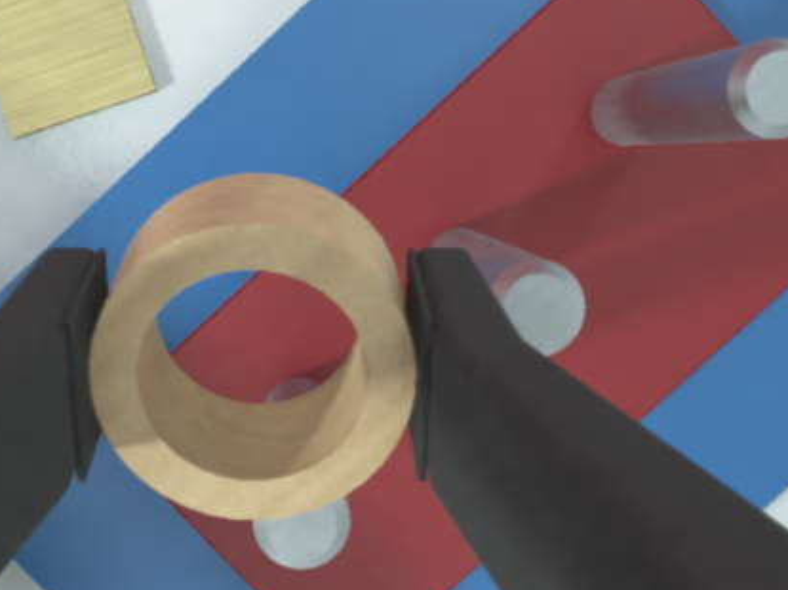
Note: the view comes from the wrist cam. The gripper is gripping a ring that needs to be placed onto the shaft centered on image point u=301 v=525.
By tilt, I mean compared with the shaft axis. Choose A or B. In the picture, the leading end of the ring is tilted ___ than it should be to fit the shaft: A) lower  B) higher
B
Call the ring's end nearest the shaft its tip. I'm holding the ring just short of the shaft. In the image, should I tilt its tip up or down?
Down
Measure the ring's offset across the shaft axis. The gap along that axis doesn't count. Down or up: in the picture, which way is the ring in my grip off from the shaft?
up
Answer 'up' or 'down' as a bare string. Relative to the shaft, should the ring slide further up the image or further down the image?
down
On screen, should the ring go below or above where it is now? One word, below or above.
below
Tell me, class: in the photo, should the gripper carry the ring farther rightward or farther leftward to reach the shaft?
It should carry it farther rightward.
